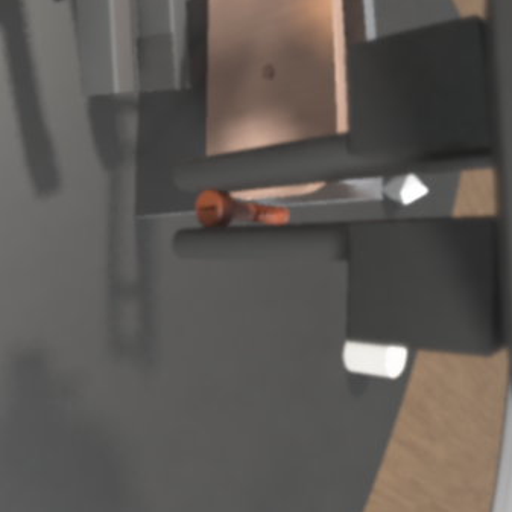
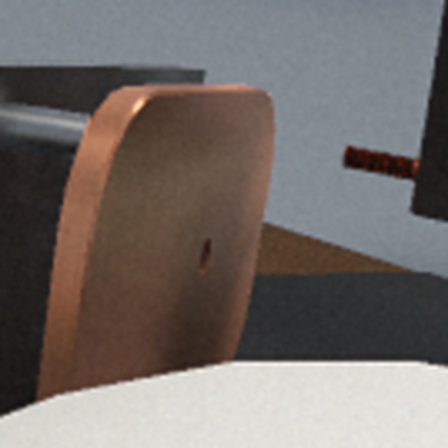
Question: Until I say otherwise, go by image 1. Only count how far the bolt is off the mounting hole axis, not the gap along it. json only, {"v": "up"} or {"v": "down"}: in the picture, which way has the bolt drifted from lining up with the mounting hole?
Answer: {"v": "down"}
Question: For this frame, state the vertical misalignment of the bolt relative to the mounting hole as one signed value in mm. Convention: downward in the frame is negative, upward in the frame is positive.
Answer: -33 mm
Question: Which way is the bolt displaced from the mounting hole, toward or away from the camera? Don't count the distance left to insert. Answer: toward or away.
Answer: toward
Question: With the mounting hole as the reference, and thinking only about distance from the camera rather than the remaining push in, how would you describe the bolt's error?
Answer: Closer to the camera than the target
